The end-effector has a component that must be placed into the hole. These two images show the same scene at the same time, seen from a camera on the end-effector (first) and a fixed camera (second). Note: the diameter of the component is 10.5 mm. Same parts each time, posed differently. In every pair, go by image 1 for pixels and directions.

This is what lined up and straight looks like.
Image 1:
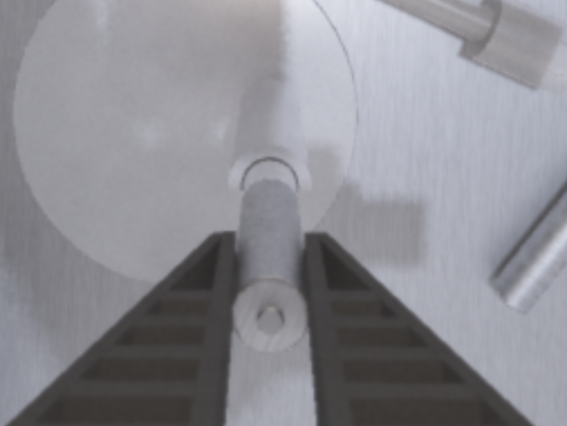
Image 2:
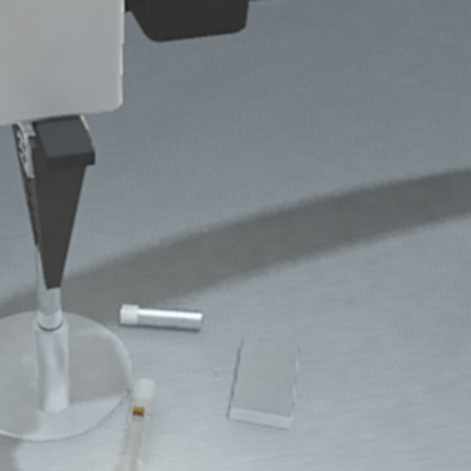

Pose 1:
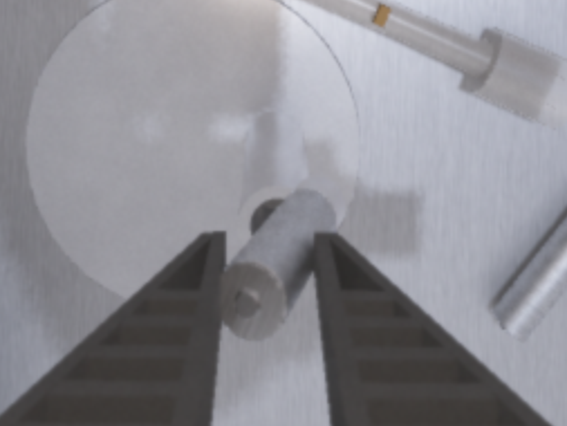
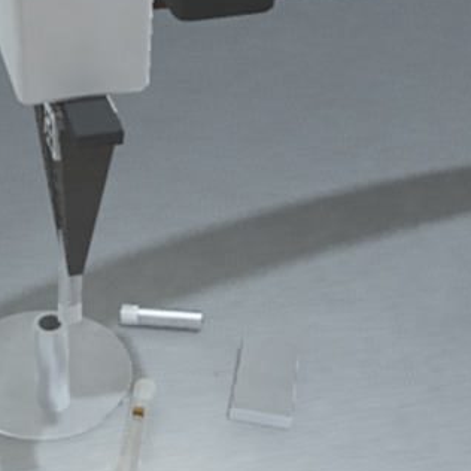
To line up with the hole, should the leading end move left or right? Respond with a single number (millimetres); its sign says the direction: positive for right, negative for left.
-9

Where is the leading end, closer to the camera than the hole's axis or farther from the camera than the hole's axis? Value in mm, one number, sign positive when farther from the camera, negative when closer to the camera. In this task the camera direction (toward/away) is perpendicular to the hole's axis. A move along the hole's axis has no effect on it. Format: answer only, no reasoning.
-7
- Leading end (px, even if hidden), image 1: (318, 203)

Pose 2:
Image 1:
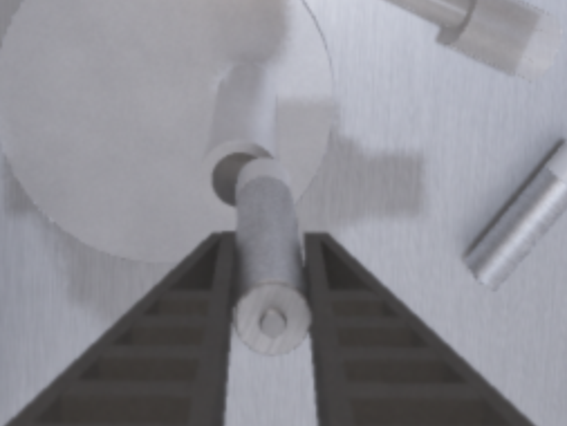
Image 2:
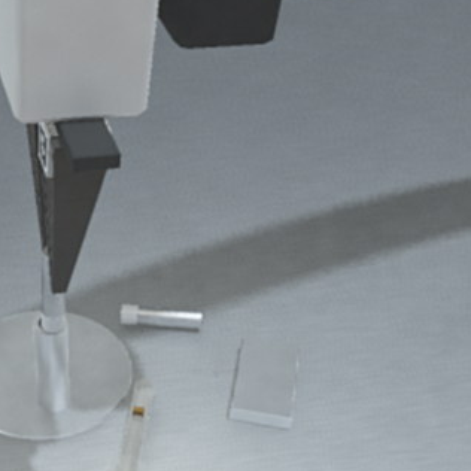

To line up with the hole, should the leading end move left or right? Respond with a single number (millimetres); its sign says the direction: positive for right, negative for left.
-5

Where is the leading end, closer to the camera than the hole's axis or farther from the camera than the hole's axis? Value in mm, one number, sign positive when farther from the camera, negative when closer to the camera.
-1
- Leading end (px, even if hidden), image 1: (263, 183)

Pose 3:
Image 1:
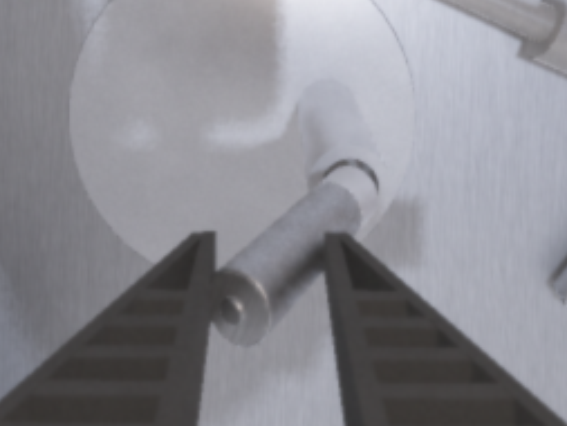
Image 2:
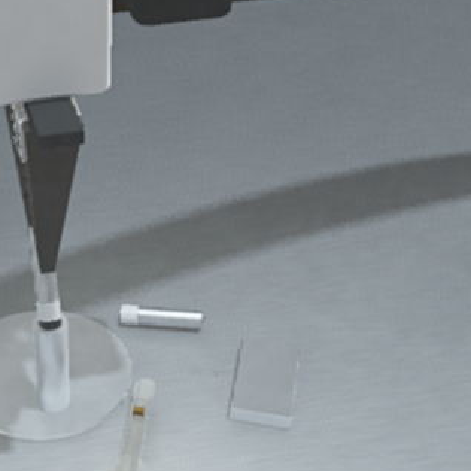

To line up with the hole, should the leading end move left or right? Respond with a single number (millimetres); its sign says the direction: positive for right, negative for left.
0

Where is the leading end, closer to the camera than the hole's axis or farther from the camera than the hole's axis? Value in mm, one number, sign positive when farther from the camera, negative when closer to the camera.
0
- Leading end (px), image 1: (352, 193)

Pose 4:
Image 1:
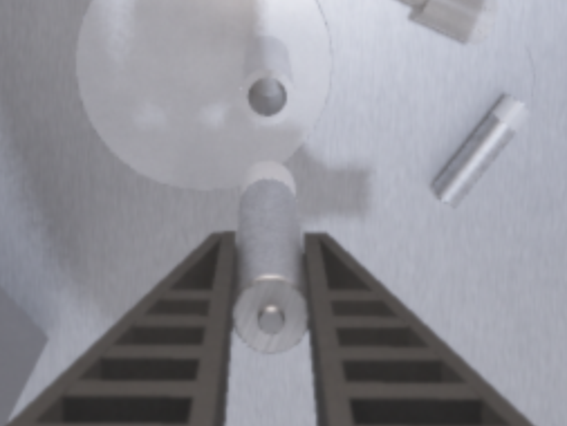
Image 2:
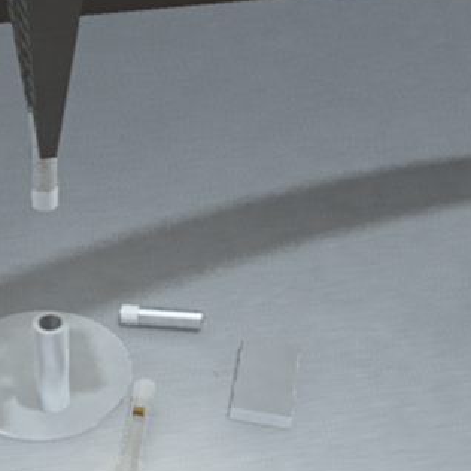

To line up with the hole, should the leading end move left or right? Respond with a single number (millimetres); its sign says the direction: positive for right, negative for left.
0

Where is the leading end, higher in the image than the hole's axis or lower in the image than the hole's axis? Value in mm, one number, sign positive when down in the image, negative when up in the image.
0
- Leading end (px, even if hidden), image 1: (267, 186)
